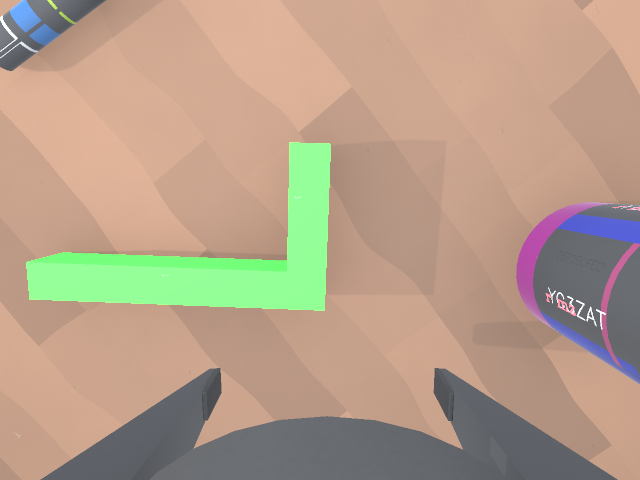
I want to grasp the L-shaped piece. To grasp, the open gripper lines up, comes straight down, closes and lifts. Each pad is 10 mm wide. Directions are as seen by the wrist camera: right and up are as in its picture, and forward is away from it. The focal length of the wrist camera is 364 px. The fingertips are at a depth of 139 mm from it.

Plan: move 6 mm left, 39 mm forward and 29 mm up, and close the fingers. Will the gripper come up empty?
Yes

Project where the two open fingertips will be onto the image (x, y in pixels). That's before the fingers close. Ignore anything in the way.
[230, 290] and [396, 289]
